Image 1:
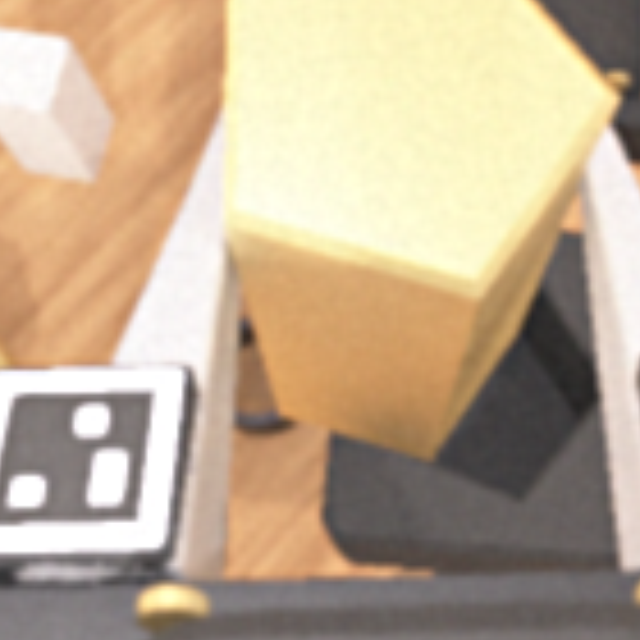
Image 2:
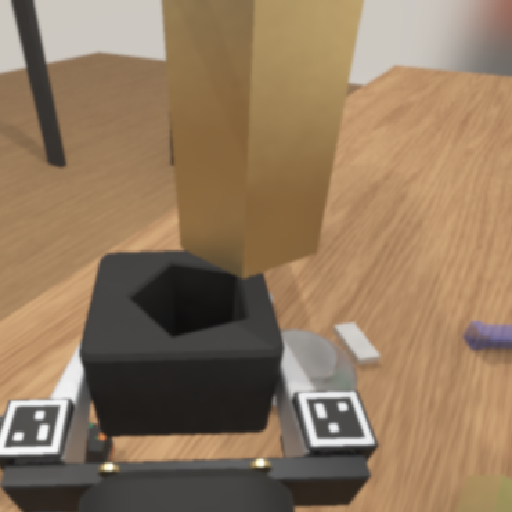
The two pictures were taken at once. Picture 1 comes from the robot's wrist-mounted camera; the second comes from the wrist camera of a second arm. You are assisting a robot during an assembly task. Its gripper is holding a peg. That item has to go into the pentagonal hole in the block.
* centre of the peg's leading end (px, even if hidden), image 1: (386, 338)
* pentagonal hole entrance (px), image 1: (488, 376)
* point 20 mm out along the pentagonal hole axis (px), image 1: (493, 346)
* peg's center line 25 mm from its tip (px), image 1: (389, 294)
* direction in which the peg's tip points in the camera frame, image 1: [-0.04, 0.38, 0.92]
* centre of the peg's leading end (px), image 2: (247, 242)
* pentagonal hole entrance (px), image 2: (191, 294)
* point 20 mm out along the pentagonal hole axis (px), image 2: (191, 239)
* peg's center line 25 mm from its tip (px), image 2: (252, 153)
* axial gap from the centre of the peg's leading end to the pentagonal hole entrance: 18.5 mm
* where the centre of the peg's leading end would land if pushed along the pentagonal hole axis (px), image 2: (242, 293)
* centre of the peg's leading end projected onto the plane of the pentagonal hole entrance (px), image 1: (389, 366)
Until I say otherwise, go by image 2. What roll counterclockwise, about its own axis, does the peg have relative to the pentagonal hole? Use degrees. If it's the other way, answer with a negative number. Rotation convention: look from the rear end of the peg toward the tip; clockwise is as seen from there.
5.9
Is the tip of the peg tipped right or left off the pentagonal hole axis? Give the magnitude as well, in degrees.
2.7 degrees right
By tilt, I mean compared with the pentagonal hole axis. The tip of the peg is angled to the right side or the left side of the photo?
It is angled to the right side.
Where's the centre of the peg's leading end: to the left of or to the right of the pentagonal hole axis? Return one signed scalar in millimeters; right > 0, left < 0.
16.4
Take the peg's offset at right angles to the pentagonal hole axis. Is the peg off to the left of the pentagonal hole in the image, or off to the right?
It's off to the right.
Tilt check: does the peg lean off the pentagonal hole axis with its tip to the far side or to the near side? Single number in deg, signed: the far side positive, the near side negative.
-0.3
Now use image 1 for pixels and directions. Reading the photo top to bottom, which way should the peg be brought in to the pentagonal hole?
Toward the bottom
